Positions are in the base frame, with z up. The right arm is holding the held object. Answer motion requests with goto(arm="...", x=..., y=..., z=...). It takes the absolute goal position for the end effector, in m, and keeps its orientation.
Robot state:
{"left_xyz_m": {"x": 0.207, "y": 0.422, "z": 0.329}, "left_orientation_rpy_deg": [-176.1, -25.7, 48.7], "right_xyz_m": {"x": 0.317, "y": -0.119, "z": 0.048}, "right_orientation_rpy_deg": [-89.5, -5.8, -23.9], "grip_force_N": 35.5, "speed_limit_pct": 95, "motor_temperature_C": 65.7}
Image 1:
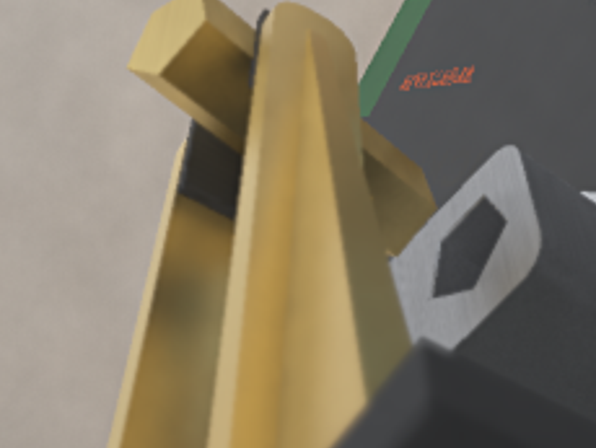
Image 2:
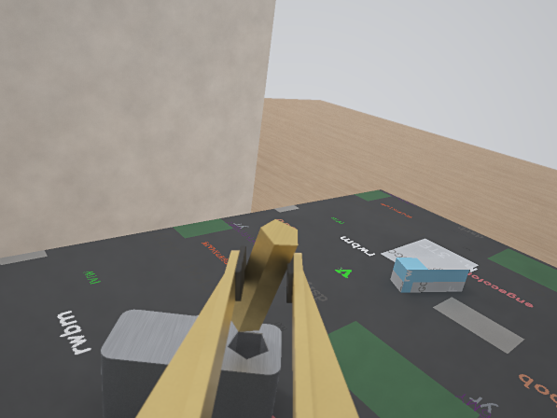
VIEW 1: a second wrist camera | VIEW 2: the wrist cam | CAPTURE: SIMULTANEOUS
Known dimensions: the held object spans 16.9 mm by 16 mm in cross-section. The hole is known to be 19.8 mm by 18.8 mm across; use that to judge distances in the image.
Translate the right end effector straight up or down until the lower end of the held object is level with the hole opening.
goto(arm="right", x=0.317, y=-0.119, z=0.036)

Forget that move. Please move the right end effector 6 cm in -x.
goto(arm="right", x=0.257, y=-0.119, z=0.048)
